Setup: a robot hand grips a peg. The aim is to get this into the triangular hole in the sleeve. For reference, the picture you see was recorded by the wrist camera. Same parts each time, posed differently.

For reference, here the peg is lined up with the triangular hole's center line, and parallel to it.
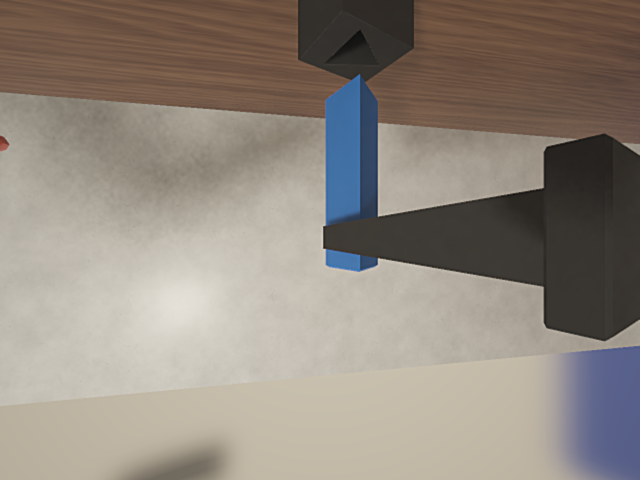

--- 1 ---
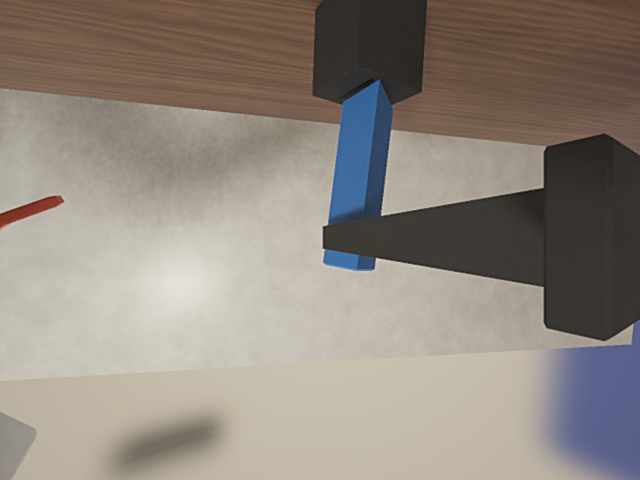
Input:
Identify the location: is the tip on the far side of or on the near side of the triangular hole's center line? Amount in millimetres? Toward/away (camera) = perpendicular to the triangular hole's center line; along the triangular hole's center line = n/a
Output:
5.1 mm to the near side
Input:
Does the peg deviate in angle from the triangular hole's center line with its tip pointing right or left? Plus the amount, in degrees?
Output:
4 degrees right
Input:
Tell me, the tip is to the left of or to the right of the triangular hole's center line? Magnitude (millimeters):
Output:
4.0 mm right
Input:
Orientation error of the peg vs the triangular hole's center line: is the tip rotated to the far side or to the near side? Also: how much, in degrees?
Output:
7 degrees to the far side
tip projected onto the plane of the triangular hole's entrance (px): x=372, y=90
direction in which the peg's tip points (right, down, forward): [0.13, -0.99, 0.05]

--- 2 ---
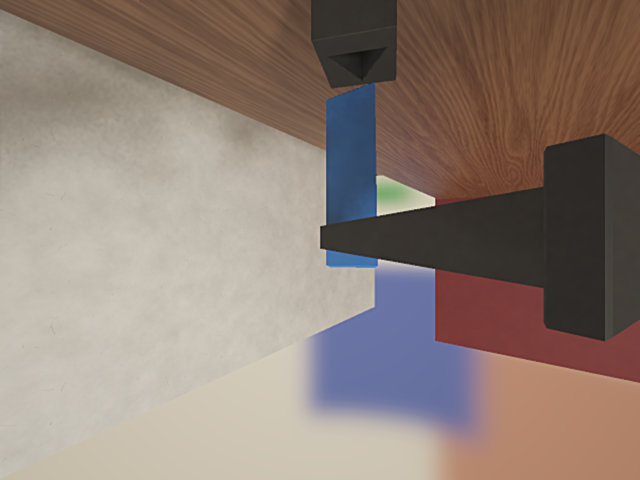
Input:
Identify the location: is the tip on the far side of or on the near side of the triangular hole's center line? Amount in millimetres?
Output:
3.7 mm to the far side
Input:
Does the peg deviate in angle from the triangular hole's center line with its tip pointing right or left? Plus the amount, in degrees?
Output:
1 degree left
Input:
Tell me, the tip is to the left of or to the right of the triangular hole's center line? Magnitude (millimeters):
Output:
1.1 mm left
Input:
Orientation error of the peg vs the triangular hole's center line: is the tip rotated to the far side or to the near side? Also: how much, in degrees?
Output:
5 degrees to the far side
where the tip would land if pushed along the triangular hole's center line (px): x=356, y=66
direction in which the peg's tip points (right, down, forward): [0.00, -1.00, 0.08]

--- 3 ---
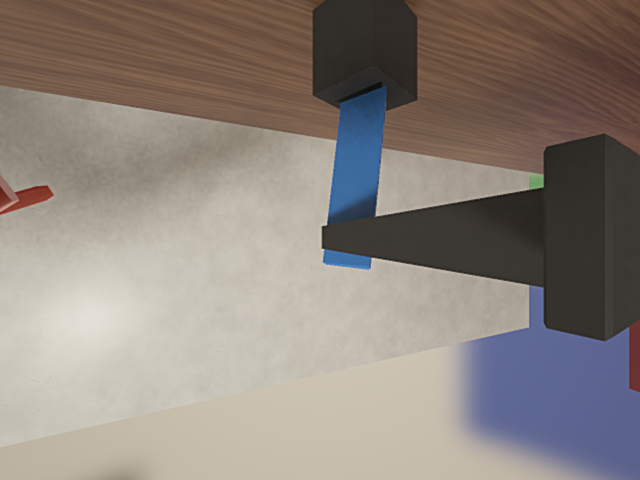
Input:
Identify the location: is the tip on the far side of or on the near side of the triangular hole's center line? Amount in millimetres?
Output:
1.2 mm to the near side
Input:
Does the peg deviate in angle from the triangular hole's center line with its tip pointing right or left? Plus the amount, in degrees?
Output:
5 degrees right
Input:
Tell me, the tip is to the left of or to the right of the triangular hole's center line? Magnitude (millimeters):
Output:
2.9 mm right
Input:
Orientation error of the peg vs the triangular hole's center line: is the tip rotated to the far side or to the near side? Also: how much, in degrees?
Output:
8 degrees to the far side
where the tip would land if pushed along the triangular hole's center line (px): x=370, y=97
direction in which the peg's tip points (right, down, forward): [0.11, -0.99, 0.12]

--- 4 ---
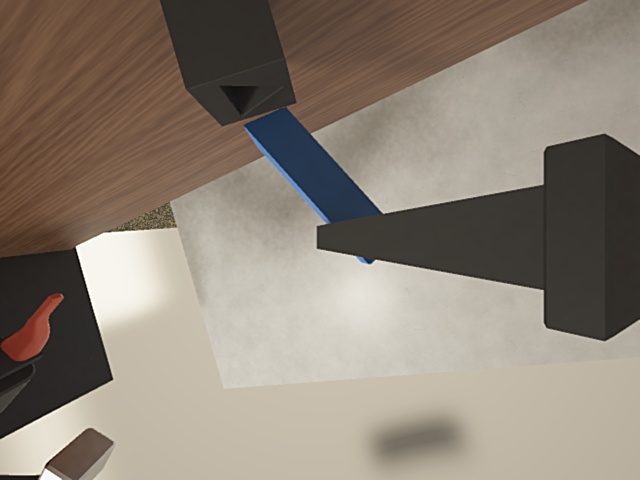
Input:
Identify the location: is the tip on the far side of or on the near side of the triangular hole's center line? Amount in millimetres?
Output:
12.9 mm to the far side
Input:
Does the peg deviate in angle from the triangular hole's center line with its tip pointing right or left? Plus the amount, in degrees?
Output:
25 degrees left
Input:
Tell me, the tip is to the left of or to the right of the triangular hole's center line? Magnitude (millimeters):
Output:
2.3 mm right
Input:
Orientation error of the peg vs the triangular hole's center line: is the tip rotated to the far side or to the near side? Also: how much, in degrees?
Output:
4 degrees to the far side
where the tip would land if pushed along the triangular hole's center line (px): x=256, y=108
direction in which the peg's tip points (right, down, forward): [-0.67, -0.74, 0.04]
